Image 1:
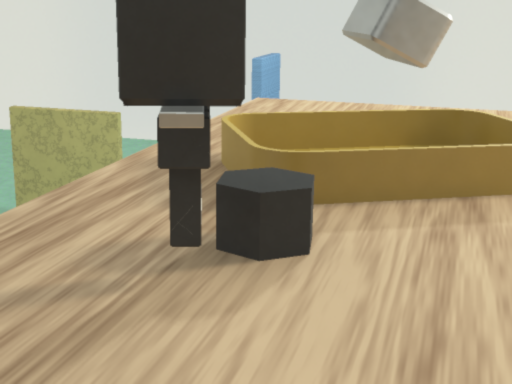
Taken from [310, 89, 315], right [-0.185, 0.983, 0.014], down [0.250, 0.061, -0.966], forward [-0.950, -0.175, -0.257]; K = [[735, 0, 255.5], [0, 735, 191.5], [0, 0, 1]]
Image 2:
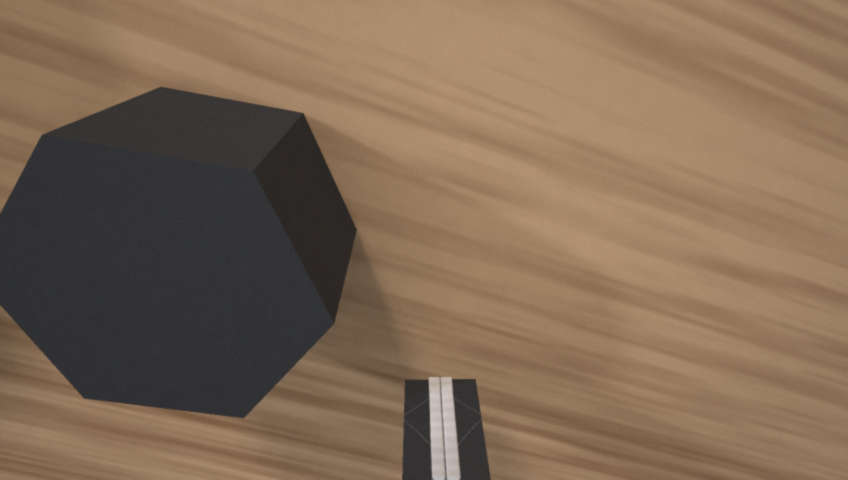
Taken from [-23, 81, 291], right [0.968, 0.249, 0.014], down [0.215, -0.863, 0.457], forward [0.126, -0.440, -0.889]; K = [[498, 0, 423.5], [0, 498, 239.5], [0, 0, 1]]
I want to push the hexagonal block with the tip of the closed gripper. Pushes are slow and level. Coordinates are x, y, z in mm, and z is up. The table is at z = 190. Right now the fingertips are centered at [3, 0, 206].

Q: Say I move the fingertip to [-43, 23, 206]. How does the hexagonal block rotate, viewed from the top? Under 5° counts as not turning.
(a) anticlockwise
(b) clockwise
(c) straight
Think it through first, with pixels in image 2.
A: The push goes from [439, 398] to [246, 275].
In image 2, it goes mostly left.
The center of mass is at [200, 246].
The push's line passes through the center of mass.
Pushing left, through the center of mass, slides it with almost no turn.
Answer: c

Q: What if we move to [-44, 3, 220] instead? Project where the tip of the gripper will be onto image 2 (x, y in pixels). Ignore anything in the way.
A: [208, 400]
